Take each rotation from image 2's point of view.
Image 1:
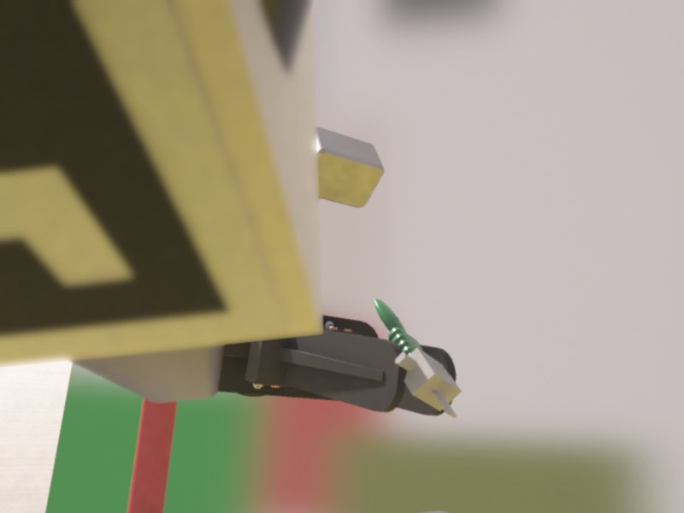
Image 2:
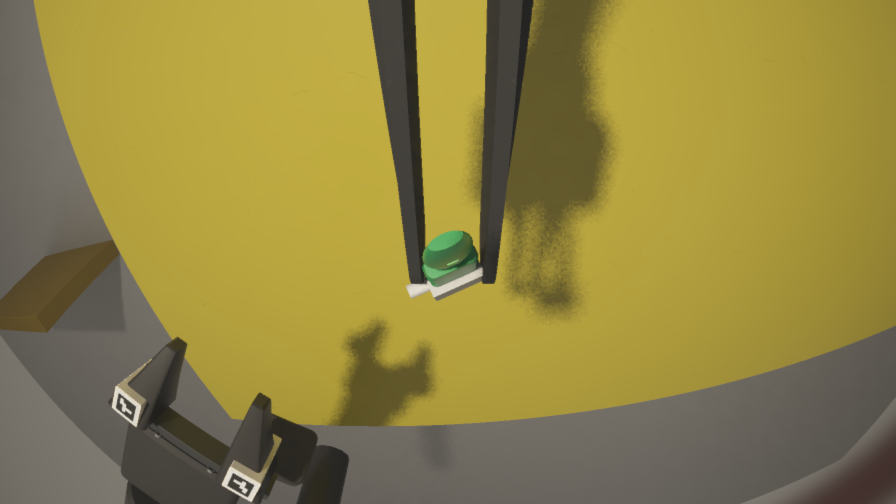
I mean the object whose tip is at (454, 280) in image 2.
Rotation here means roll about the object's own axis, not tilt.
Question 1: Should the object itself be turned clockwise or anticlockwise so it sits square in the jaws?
Clockwise
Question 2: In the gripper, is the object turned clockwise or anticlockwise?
Anticlockwise
